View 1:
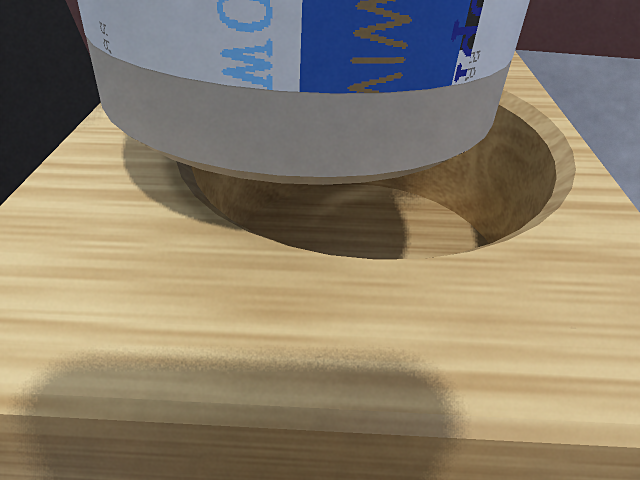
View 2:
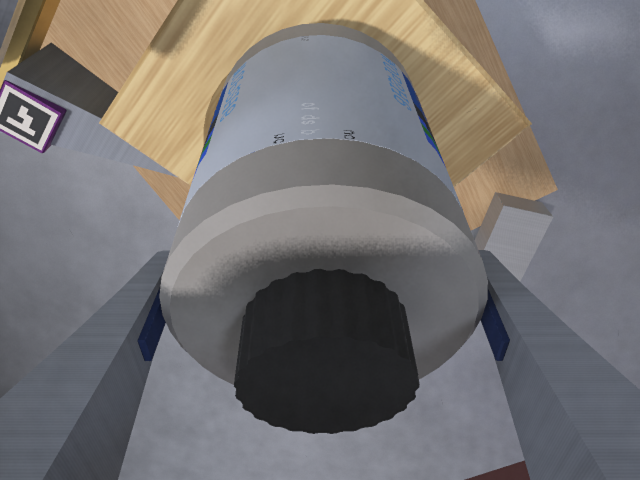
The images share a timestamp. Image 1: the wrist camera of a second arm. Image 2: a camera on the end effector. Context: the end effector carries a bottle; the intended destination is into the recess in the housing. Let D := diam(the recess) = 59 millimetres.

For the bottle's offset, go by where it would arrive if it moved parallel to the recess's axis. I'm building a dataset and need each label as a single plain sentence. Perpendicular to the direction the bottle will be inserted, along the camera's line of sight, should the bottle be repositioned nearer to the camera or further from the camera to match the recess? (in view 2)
It should be repositioned further from the camera.

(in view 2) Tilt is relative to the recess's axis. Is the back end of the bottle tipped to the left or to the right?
right

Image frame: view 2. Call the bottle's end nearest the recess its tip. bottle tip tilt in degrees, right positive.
-1.5

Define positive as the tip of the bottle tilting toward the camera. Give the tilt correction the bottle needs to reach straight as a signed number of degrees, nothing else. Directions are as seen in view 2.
-5.5

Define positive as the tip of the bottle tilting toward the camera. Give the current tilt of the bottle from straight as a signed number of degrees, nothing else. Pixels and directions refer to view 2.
5.5

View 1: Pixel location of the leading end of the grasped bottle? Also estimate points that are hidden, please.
(301, 100)

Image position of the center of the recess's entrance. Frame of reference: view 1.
(370, 129)

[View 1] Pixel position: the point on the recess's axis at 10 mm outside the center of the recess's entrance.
(374, 69)

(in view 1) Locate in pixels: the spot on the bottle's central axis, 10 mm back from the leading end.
(304, 28)

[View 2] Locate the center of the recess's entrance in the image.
(307, 150)

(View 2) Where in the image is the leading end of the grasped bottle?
(318, 123)

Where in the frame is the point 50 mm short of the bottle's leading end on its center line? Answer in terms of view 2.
(322, 246)

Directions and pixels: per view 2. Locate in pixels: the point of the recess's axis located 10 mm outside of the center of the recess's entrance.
(306, 165)

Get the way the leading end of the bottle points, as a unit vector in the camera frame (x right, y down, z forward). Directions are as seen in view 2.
[-0.02, -0.67, 0.74]

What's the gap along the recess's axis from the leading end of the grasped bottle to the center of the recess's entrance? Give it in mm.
7 mm

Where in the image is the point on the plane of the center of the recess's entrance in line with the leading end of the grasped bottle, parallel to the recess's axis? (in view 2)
(318, 114)

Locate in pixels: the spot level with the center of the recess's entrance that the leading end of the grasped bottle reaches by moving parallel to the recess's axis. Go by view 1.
(303, 143)
